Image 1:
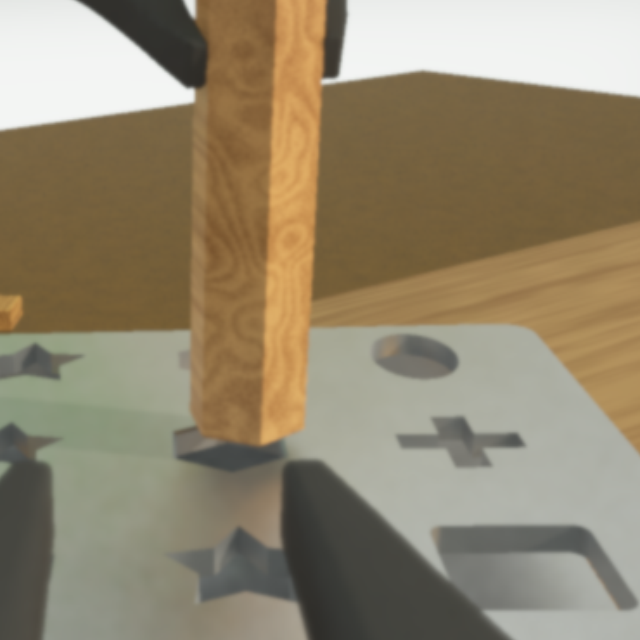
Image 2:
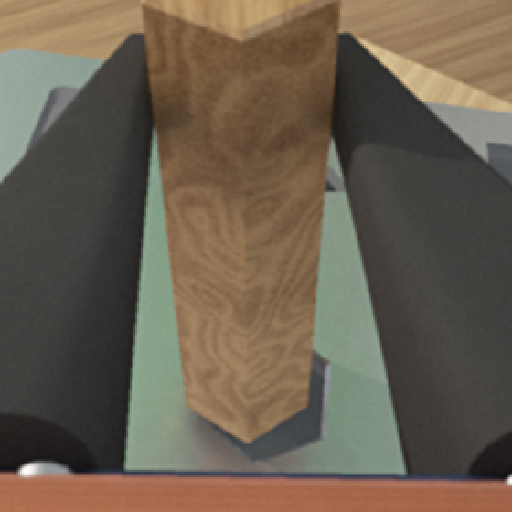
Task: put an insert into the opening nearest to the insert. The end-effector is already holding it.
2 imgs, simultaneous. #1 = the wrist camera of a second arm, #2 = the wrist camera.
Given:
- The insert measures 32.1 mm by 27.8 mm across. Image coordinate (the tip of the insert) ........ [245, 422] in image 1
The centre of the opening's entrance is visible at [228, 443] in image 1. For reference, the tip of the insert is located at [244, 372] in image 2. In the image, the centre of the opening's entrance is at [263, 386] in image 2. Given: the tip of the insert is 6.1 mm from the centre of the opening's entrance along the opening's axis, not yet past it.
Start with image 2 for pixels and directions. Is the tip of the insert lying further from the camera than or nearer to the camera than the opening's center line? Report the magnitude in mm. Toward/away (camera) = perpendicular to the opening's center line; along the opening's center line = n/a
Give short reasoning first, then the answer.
Image 2: bottom at [244, 372], opening at [263, 386]
Image 1: bottom at [245, 422], opening at [228, 443]
Let g be the gap along the axis, d the offset away from image 2's camera, and s the offset to the right in image 2
s ≈ -4.6 mm
In image 2 it looks 2.4 mm out along the axis: 0.4 g + 0.91 d + 0.02 s = 2.4
In image 1 it looks 5.7 mm out along the axis: 0.91 g - 0.42 d - 0.06 s = 5.7
Solving: g = 6.0 mm, d = 0.1 mm
=> 0.1 mm further

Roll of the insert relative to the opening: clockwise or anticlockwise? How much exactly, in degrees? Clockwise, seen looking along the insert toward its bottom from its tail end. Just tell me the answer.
10° anticlockwise

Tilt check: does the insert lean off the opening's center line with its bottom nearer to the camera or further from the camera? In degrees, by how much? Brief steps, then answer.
If it were straight, the insert would be seen about 24° from end-on
It's seen about 25° from end-on
Its tail end leans 25 - 24 = 1° further from the camera, so its bottom points nearer to the camera
=> 1° nearer

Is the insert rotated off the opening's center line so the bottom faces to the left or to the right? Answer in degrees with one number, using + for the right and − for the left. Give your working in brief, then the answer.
Bottom at [244, 372]
50 mm back along its center line: [243, 254]
If it were straight, that would be at [248, 258]
The difference has a component of 5.8 px to the left
At about 5.03 px/mm, that's 5.8 / 5.03 = 1.2 mm
Its tail end leans asin(1.2 / 50) = 1° that way, so its bottom points to the right
=> +1

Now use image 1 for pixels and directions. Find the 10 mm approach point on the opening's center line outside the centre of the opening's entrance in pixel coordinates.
[228, 410]

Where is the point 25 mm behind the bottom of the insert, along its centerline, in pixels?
[248, 336]

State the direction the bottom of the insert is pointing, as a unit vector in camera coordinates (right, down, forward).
[0.03, 0.93, 0.36]

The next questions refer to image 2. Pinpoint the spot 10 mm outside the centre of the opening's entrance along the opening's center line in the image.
[265, 367]

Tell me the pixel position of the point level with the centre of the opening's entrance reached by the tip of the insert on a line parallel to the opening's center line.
[244, 384]

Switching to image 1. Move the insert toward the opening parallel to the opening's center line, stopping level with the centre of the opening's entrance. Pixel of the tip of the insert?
[245, 443]
